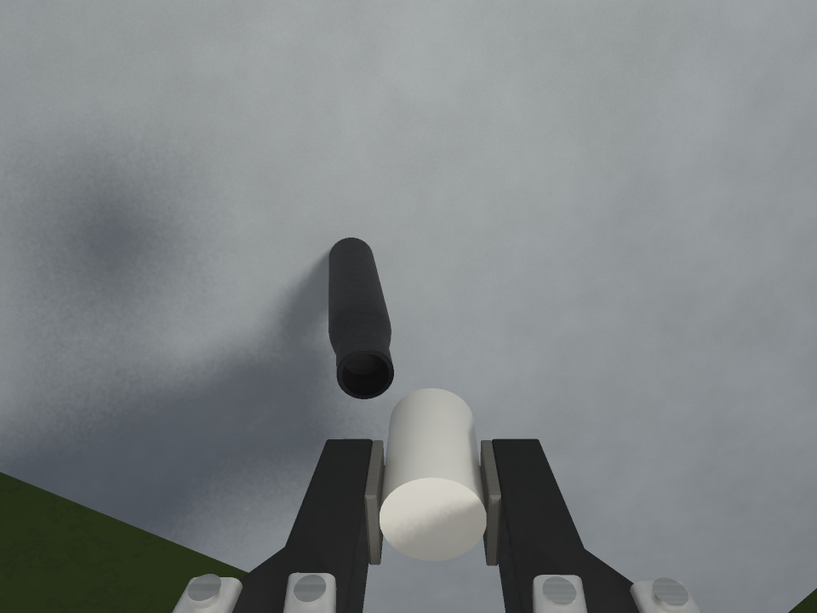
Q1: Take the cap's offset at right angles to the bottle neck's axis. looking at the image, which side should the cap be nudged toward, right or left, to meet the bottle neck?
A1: left

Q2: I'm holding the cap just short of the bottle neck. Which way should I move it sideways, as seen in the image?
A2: Left.

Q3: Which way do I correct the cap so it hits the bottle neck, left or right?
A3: left

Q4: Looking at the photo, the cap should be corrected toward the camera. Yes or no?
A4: Yes

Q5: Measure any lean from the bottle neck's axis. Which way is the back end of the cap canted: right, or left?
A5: It's canted left.

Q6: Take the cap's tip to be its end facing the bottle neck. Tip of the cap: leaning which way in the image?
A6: Right

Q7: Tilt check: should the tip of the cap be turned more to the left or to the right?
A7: left
